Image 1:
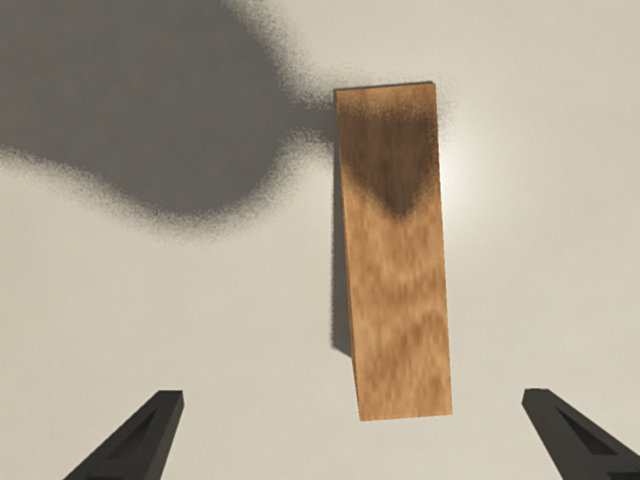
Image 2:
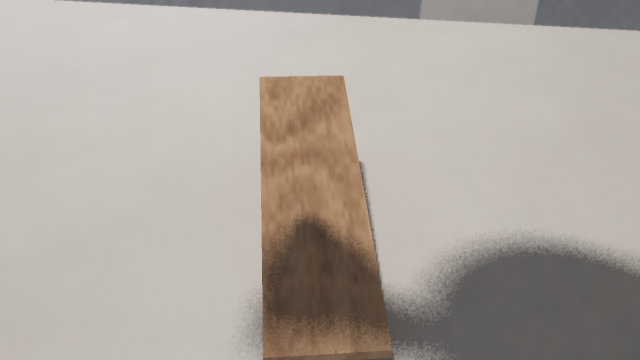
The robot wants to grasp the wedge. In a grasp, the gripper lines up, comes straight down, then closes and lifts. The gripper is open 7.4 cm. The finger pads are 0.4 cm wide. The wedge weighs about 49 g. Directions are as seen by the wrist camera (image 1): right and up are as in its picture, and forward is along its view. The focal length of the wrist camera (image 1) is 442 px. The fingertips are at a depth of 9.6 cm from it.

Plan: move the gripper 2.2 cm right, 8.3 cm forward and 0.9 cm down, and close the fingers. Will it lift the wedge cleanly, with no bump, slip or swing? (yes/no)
yes

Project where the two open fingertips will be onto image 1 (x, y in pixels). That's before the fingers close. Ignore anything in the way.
(301, 347) and (482, 346)

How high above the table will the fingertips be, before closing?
1.5 cm

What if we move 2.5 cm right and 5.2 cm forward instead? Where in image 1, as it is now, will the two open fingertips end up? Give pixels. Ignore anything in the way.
(308, 341) and (527, 341)

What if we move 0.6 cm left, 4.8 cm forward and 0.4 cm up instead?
(210, 331) and (437, 331)

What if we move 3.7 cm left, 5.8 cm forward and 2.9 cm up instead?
(130, 255) and (342, 255)

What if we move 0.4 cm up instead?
(183, 377) and (522, 376)
